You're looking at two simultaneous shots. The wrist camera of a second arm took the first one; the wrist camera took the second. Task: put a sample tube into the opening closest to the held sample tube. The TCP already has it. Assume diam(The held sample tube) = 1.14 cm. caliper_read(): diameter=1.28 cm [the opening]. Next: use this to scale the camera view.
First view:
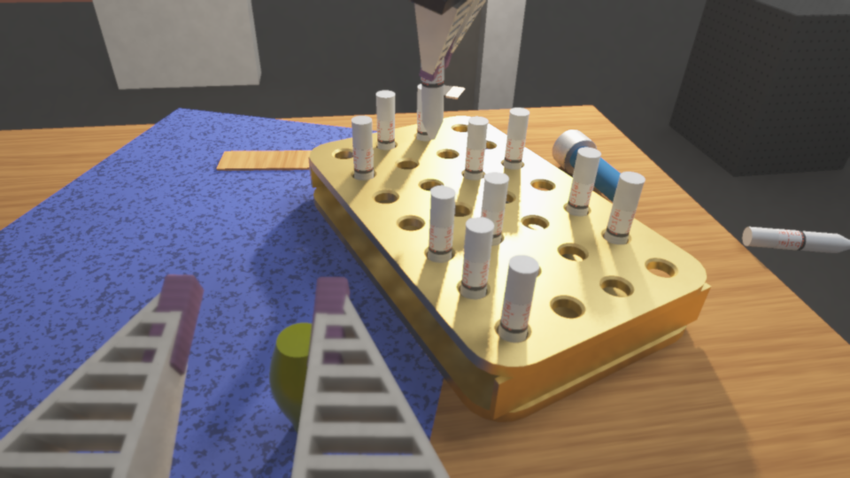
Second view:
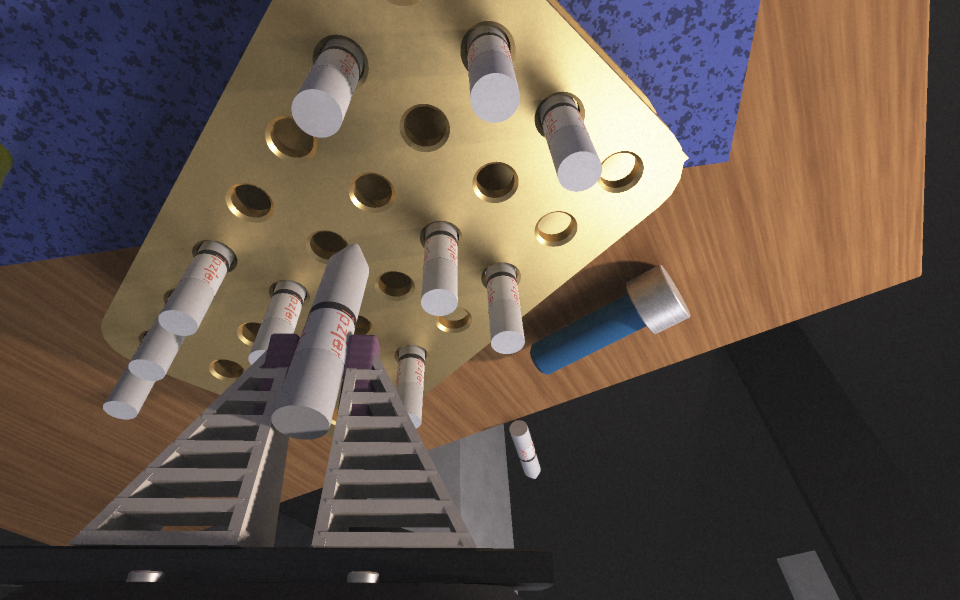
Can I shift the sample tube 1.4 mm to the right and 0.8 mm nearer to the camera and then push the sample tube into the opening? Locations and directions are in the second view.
No. Swing the sample tube's back end 2° to the right, pivoting on its tip. Then make that move, and push it straight in.
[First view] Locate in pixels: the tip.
(432, 139)
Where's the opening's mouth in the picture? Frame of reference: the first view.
(431, 184)
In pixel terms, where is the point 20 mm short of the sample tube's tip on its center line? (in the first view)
(432, 103)
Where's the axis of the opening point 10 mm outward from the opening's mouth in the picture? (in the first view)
(431, 169)
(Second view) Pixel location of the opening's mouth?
(372, 193)
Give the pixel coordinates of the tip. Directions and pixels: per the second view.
(354, 247)
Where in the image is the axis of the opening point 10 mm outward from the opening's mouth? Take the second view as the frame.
(368, 209)
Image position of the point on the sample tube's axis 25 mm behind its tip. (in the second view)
(337, 304)
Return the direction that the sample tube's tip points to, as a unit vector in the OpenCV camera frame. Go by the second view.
[-0.01, -0.65, 0.76]
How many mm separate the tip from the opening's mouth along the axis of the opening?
29.4 mm
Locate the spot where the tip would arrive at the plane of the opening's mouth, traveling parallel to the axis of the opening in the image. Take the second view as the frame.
(367, 194)
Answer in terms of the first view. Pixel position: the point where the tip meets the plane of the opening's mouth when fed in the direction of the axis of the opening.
(430, 186)
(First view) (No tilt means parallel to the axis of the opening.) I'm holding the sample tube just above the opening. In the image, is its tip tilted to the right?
Yes
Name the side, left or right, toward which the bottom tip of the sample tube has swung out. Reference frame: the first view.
right
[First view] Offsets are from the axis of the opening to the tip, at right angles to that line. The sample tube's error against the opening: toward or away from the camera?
Toward
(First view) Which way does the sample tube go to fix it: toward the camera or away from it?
Away from the camera, 1.6 mm.
